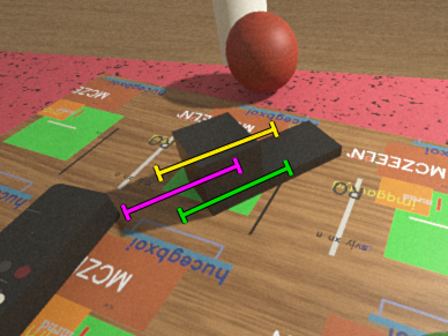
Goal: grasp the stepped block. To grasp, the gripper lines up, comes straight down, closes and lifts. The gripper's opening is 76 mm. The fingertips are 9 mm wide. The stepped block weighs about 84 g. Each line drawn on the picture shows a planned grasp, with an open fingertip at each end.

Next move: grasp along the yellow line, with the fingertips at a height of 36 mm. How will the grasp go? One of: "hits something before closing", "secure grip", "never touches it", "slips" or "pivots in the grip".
secure grip
